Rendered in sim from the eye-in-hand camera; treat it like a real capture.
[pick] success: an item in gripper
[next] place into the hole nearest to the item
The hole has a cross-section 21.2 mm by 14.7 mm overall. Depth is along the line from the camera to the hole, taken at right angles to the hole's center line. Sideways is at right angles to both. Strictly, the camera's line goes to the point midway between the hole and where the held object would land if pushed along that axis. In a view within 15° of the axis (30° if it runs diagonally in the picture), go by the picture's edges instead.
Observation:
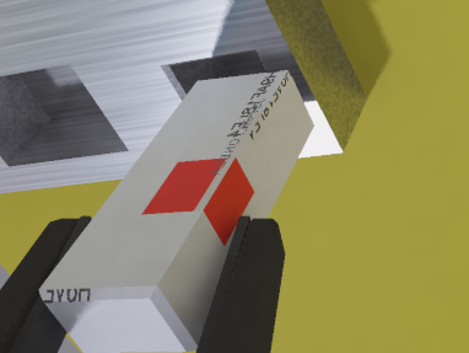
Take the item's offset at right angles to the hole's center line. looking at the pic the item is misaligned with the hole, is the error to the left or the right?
to the right

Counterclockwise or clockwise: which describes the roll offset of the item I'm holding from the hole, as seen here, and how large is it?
Clockwise, 3°.

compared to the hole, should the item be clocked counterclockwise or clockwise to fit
counterclockwise

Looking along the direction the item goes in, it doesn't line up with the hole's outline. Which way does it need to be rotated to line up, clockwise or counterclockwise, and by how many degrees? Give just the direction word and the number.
counterclockwise 3

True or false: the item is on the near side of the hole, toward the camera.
True

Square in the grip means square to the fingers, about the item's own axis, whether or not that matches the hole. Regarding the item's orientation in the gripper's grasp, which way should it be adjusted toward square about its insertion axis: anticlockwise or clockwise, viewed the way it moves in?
Clockwise

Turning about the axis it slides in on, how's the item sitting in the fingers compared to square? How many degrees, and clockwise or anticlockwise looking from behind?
15 degrees anticlockwise
